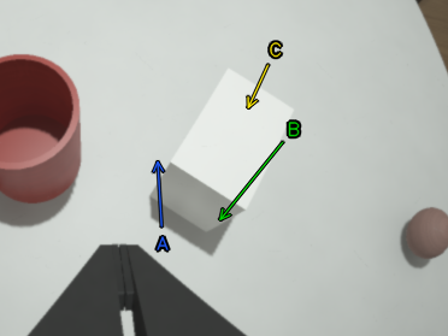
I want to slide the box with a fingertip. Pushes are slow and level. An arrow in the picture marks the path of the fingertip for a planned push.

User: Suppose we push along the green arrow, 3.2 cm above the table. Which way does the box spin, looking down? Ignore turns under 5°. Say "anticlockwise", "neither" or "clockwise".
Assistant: clockwise

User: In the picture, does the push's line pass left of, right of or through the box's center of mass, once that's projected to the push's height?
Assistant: Right of it

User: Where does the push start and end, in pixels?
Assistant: From (282, 142) to (220, 219)
